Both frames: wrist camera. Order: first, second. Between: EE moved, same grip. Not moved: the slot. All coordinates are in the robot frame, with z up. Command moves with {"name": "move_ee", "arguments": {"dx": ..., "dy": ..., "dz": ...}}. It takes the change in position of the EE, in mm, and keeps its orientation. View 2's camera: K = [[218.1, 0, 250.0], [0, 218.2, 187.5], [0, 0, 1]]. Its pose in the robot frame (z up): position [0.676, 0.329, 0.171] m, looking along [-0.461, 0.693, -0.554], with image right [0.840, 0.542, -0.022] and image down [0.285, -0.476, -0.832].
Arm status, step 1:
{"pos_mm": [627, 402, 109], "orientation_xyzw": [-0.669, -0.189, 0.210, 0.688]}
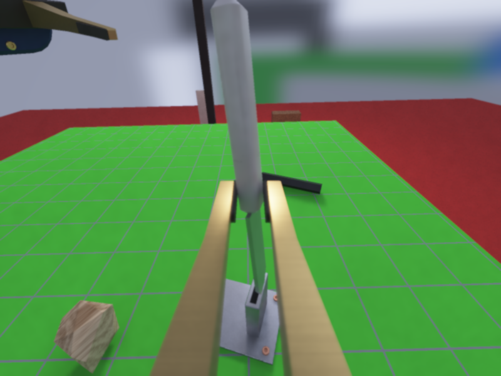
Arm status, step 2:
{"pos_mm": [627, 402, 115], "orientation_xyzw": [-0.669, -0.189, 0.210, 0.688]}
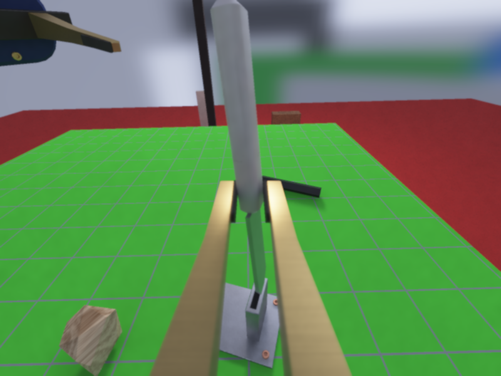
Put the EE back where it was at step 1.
{"name": "move_ee", "arguments": {"dx": 0, "dy": 0, "dz": -6}}
